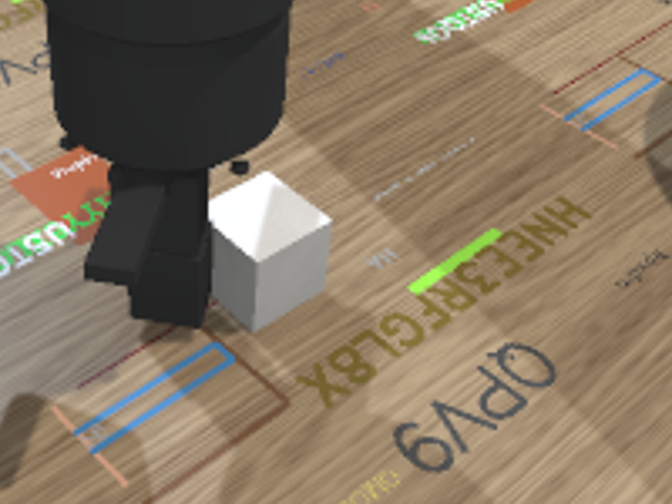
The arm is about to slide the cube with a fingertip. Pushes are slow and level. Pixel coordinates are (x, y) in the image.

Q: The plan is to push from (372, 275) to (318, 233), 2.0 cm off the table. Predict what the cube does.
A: It slides, and turns counterclockwise by about 35° (seen from above).
